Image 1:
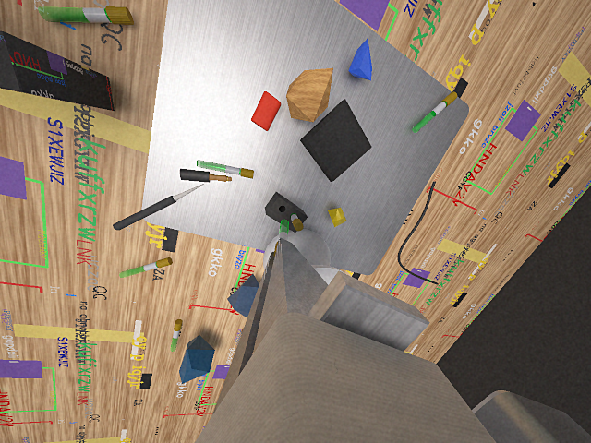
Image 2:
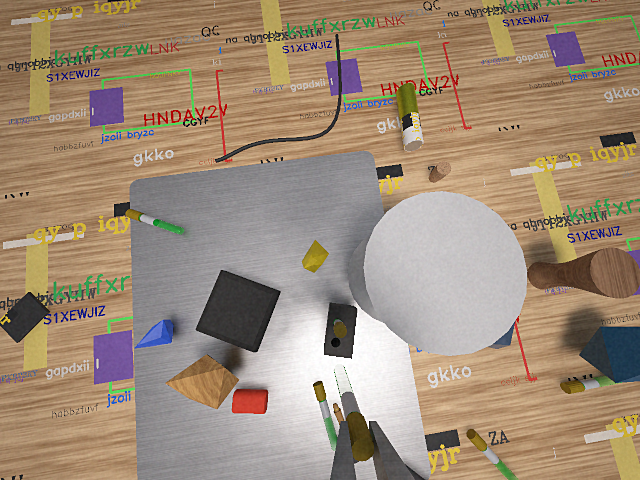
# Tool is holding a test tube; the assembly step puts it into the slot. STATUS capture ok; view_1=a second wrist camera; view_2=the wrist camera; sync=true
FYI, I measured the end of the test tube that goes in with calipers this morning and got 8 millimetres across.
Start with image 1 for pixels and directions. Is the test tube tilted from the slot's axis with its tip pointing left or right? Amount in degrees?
right, 10°
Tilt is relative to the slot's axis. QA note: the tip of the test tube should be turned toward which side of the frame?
Left
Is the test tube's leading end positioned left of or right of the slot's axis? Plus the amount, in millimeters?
left, 3.0 mm
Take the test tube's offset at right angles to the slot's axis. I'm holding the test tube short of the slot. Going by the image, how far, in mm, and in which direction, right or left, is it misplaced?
3.0 mm, left
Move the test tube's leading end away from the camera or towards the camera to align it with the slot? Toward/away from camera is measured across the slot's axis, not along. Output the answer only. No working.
away
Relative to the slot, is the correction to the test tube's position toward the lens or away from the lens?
Away from the lens
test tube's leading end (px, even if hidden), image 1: [284, 222]
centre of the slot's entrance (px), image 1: [282, 209]
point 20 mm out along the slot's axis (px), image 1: [284, 214]
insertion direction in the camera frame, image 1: [-0.22, -0.42, 0.88]
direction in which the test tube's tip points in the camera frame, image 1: [-0.04, -0.43, 0.90]
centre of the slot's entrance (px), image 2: [335, 342]
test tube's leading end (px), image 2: [339, 369]
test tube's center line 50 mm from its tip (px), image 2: [356, 428]
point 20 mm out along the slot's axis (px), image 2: [336, 349]
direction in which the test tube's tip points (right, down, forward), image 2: [-0.11, -0.03, 0.99]
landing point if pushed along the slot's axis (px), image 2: [335, 347]
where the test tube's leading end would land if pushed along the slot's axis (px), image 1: [278, 207]
